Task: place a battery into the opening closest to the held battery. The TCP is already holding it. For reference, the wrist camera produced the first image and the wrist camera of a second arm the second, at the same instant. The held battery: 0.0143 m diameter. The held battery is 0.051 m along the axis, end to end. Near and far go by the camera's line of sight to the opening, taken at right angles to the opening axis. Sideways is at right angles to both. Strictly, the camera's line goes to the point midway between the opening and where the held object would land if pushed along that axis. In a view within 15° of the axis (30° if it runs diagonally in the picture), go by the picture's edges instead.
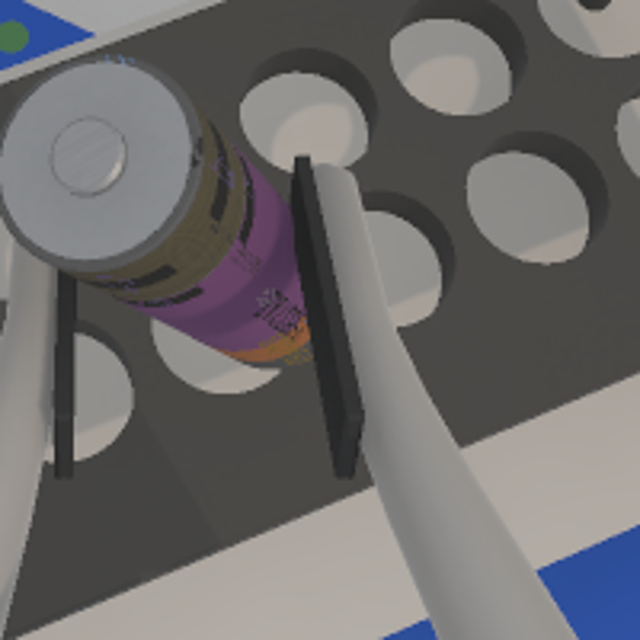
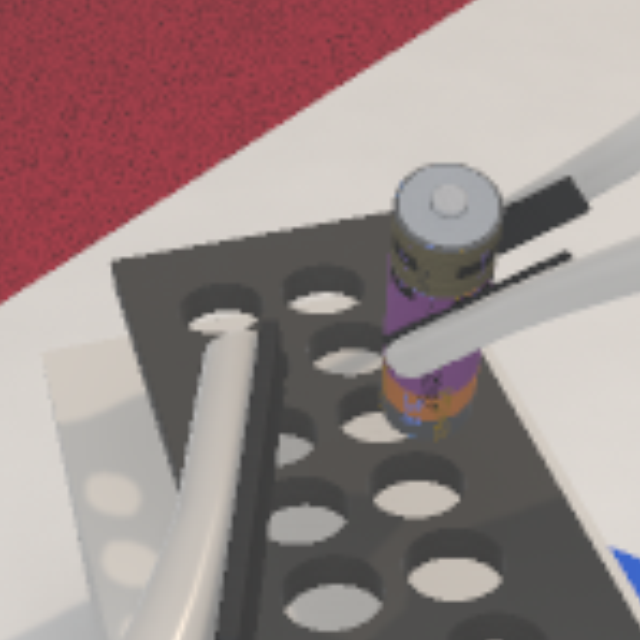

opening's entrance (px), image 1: [224, 322]
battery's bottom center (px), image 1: [273, 297]
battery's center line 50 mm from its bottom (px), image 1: [92, 159]
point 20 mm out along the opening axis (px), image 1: [244, 265]
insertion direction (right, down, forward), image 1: [0.00, 0.31, 0.95]
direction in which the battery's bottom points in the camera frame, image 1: [0.35, 0.20, 0.91]
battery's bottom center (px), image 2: [425, 401]
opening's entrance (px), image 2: [416, 483]
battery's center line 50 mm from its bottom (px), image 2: [449, 204]
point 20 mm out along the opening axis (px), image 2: [414, 384]
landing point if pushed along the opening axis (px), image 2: [426, 469]
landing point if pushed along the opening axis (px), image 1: [257, 334]
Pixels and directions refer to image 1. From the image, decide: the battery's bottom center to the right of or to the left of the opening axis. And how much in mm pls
right, 3.7 mm
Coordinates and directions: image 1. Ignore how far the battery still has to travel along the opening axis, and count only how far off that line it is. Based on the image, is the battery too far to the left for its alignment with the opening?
No
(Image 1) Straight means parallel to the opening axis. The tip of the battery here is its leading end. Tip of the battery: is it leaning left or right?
Right.
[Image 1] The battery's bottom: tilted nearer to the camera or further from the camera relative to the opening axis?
further
